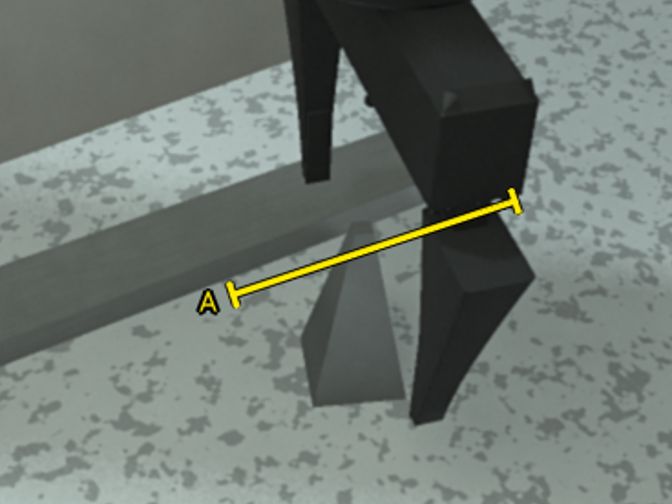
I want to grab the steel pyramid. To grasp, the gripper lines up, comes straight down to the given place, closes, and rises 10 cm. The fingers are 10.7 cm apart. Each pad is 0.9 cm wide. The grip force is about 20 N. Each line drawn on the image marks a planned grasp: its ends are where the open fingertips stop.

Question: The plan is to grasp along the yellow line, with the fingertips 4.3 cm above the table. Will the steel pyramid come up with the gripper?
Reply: No
